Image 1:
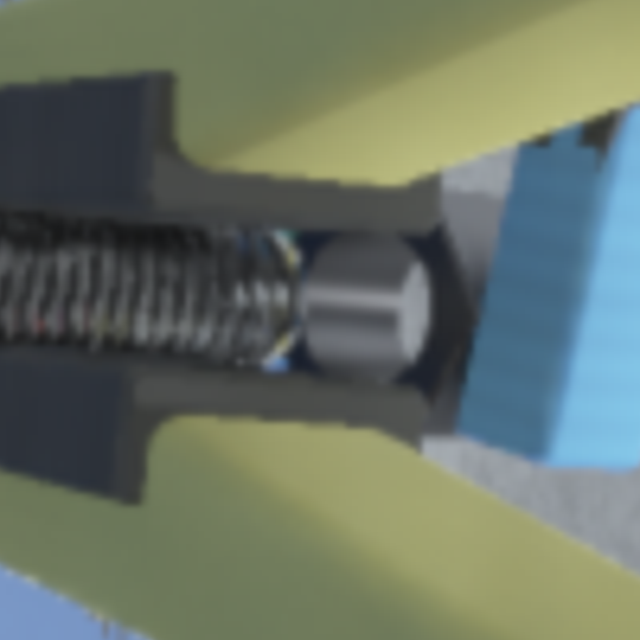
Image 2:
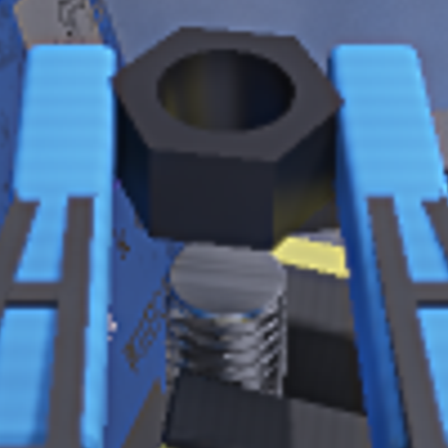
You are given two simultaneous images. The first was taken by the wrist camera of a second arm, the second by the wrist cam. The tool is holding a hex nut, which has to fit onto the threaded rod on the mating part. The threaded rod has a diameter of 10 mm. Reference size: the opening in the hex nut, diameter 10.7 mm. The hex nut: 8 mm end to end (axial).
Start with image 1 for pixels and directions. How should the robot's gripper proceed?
It's lined up and straight, so slide it straight on.
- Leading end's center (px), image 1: (363, 306)
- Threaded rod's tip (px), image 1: (251, 296)
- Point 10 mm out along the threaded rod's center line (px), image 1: (373, 306)
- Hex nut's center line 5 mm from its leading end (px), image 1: (422, 311)
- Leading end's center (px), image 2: (224, 179)
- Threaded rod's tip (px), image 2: (225, 274)
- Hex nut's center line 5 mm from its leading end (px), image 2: (225, 127)
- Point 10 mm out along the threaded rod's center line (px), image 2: (227, 174)
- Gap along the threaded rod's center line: 9 mm
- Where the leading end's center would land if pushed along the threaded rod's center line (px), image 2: (222, 274)
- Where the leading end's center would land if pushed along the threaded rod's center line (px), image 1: (248, 297)
